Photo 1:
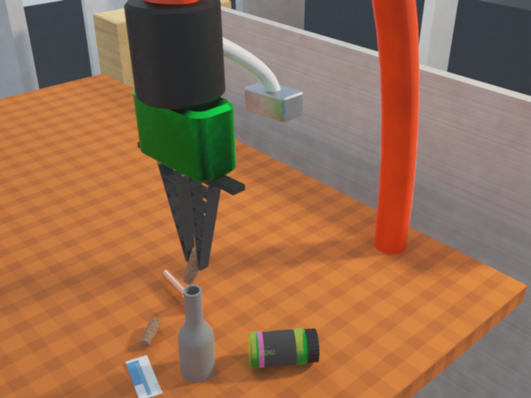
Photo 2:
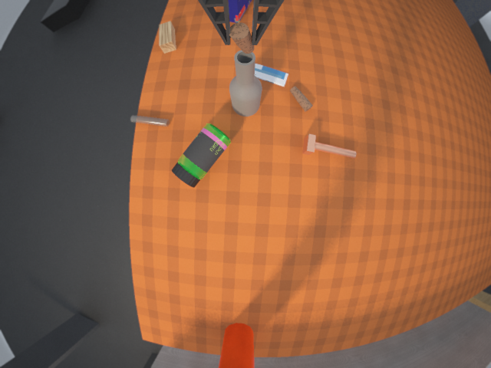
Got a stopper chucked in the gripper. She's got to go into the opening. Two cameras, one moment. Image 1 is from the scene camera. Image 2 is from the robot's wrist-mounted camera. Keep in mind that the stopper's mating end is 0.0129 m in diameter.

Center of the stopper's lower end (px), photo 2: (248, 48)
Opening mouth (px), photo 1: (192, 290)
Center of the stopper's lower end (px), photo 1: (188, 281)
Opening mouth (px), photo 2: (244, 57)
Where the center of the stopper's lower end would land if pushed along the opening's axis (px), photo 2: (248, 55)
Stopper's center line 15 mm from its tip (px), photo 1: (192, 268)
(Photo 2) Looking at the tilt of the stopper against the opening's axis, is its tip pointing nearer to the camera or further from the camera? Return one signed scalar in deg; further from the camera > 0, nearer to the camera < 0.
+18
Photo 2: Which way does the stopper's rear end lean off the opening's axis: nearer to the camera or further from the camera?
Nearer
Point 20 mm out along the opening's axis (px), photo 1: (191, 273)
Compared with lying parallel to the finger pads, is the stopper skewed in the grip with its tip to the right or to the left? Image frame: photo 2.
Right
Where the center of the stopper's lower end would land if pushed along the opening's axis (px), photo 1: (188, 290)
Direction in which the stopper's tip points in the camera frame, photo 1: [-0.35, 0.85, 0.40]
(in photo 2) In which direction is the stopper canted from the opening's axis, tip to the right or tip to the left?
Right
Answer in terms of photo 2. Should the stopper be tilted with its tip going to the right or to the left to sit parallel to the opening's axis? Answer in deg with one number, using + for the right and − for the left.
-10
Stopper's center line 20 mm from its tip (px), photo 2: (243, 39)
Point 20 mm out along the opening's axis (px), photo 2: (244, 43)
